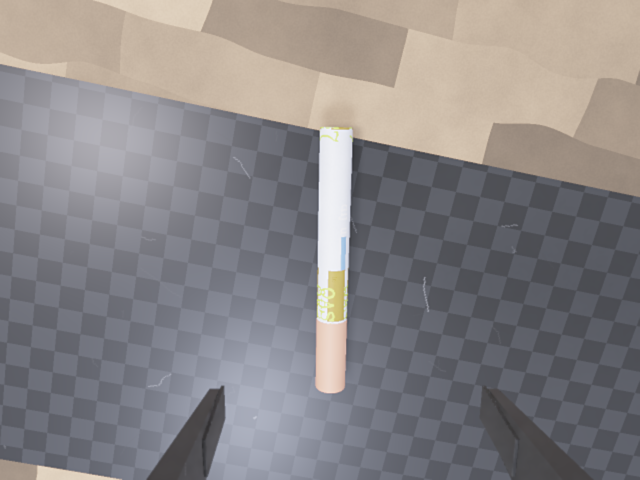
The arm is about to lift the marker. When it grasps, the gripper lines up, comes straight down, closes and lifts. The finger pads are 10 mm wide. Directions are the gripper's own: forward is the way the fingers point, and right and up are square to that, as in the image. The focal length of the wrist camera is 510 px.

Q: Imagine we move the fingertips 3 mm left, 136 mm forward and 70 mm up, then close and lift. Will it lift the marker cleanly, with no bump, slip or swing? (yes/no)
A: yes

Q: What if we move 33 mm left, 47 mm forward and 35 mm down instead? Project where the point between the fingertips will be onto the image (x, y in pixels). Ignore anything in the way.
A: (255, 417)

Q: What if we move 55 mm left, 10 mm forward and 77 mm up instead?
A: (138, 106)

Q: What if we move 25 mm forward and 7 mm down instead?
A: (347, 379)

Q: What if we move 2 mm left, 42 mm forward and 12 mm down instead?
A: (339, 368)

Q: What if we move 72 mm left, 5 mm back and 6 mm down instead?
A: (79, 430)

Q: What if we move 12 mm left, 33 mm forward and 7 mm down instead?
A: (309, 369)
